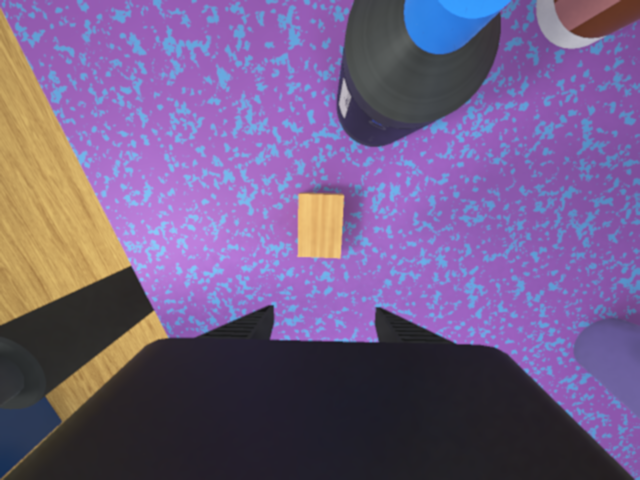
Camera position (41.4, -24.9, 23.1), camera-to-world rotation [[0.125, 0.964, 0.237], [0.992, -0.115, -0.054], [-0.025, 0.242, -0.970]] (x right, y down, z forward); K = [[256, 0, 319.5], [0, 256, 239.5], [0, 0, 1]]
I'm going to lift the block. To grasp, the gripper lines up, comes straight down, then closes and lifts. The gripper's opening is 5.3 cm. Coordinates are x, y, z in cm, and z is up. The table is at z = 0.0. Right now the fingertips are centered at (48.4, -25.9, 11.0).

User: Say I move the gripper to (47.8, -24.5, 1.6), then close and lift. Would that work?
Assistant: No
